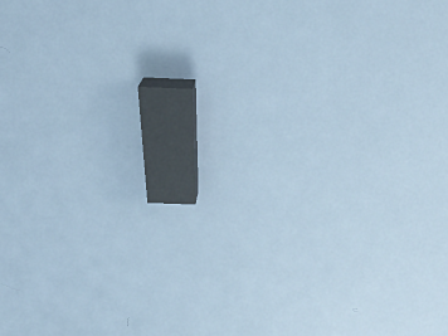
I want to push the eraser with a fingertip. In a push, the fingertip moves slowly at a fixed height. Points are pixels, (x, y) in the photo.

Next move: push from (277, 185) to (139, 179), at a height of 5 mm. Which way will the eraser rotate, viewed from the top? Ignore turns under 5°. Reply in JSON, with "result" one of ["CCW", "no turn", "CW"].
{"result": "CW"}
